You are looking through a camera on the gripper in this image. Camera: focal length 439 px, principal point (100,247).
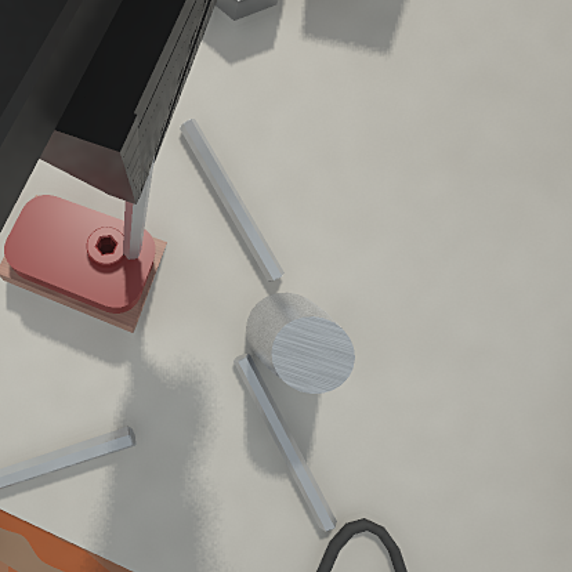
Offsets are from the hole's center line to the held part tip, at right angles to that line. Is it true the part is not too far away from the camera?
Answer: Yes

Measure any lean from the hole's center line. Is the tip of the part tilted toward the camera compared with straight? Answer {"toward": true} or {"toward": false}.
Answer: {"toward": true}

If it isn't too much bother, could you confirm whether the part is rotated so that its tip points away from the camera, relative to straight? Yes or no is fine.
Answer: No

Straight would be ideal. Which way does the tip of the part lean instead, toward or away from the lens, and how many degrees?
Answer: Toward the lens, 3.4°

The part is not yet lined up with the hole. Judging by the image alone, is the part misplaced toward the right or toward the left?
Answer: Toward the right

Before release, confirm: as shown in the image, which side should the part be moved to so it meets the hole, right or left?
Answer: Left

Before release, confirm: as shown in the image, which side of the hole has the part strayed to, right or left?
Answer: Right

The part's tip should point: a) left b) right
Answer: b
